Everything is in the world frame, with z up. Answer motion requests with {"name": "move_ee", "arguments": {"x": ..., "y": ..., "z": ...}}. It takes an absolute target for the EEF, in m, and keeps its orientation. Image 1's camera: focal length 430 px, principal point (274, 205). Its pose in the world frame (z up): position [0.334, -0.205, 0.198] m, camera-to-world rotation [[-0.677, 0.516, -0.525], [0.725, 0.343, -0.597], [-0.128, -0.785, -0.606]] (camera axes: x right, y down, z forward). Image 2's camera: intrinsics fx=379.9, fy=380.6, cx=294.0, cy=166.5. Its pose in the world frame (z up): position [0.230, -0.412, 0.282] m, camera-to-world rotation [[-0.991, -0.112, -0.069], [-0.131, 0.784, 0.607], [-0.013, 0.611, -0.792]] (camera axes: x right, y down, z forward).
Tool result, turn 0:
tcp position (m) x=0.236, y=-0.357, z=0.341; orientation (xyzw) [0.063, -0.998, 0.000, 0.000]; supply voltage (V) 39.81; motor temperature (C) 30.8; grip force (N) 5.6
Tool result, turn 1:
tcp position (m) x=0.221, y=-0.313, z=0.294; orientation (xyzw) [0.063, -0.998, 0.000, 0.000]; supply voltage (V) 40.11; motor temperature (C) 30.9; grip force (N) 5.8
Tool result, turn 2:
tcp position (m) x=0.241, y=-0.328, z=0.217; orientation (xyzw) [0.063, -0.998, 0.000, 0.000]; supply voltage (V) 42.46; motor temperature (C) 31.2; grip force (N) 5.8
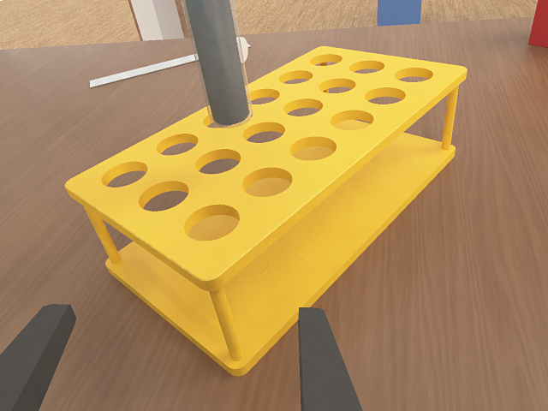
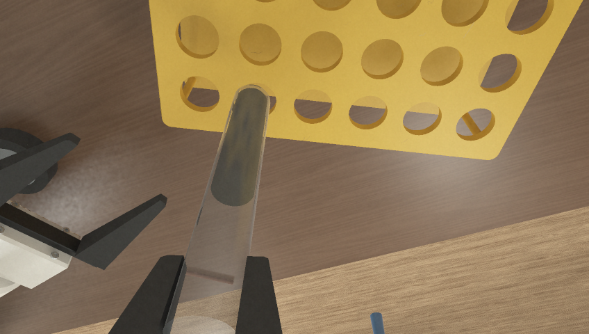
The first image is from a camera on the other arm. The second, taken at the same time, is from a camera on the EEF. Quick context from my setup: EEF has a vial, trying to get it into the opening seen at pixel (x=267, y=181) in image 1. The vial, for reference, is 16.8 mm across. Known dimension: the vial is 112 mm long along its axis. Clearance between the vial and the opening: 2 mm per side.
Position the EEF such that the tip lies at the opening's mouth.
{"name": "move_ee", "arguments": {"x": 0.240, "y": -0.315, "z": 0.192}}
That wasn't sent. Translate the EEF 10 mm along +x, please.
{"name": "move_ee", "arguments": {"x": 0.251, "y": -0.328, "z": 0.217}}
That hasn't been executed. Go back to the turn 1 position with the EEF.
{"name": "move_ee", "arguments": {"x": 0.221, "y": -0.313, "z": 0.294}}
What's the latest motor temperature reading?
31.2 C
